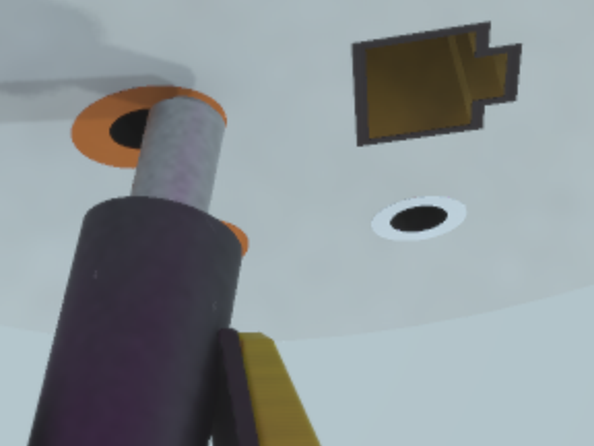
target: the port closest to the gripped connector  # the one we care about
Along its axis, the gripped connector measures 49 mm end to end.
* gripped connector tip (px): x=188, y=111
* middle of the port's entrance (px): x=148, y=128
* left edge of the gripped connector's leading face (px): x=162, y=109
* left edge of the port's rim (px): x=109, y=133
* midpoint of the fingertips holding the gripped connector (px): x=91, y=363
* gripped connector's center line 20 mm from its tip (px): x=136, y=356
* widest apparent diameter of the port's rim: 79 px
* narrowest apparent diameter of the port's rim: 41 px
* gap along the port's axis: 1.6 mm
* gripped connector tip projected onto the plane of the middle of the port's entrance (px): x=185, y=93
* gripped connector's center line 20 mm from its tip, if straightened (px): x=225, y=367
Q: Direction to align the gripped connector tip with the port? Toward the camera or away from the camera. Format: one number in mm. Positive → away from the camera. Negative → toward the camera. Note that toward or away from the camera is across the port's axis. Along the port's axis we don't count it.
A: 4.2
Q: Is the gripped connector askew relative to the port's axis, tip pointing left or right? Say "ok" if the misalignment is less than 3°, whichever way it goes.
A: right
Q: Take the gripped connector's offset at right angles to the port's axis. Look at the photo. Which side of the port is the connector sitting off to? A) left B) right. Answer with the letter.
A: B
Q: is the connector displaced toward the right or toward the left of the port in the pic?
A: toward the right
